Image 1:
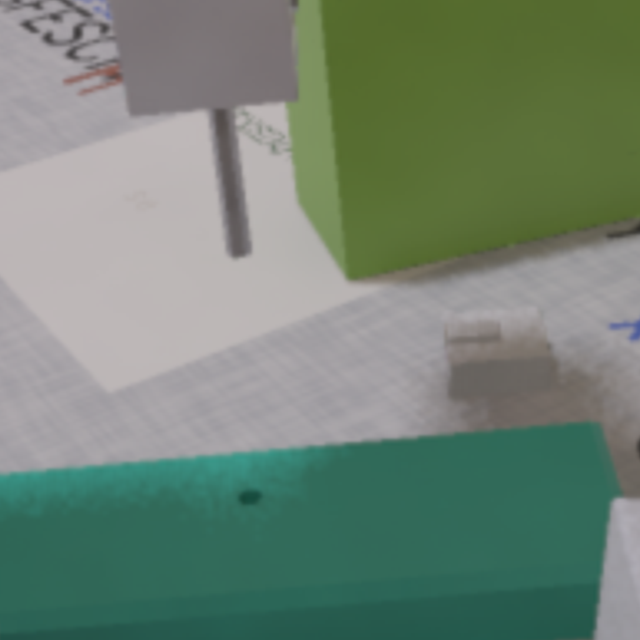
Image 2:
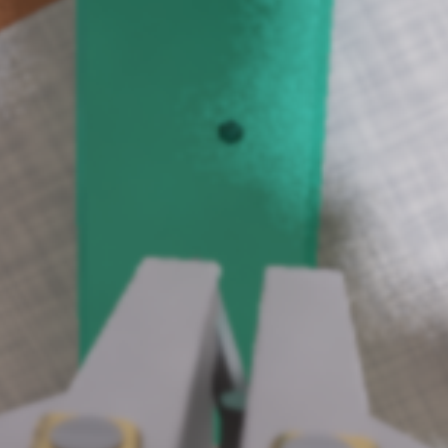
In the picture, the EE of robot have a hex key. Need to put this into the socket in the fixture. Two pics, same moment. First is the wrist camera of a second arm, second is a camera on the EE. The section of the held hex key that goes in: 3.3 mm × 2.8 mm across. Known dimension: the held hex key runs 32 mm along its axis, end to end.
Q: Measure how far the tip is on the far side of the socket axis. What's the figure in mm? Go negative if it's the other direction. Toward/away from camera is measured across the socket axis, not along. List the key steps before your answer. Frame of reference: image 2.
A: Image 2: tip at (196, 269), socket at (230, 132)
Image 1: tip at (239, 255), socket at (250, 497)
Let g be the gap along the axis, d the offset away from image 2's camera, and s the offset to the right in image 2
s ≈ 0.5 mm
In image 2 it looks 15.1 mm out along the axis: 0.31 g + 0.95 d = 15.1
In image 1 it looks 30.1 mm out along the axis: 0.8 g - 0.2 d + 0.57 s = 30.1
Solving: g = 38.1 mm, d = 3.5 mm
Answer: 3.5
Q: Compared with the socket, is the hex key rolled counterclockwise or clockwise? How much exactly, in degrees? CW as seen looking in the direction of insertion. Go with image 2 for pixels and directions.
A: Unclear from this view: probably between 26 degrees clockwise and 4 degrees counterclockwise. I'd look again from closer, or from another side.
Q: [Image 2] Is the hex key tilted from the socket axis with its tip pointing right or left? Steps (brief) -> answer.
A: Tip at (196, 269)
30 mm back along its center line: (236, 412)
If it were straight, that would be at (157, 413)
The difference has a component of 75.6 px right
At about 11.8 px/mm, that's 75.6 / 11.8 = 6.4 mm
Its back end leans asin(6.4 / 30) = 12° that way, so its tip points left
Answer: Left
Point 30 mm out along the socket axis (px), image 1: (221, 312)
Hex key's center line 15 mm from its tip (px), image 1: (224, 137)
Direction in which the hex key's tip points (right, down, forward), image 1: [0.10, 0.93, 0.34]
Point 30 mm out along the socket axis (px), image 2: (207, 212)
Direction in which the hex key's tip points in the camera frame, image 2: [-0.17, -0.34, 0.92]
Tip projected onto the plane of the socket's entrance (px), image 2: (227, 155)
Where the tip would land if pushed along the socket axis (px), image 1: (274, 495)
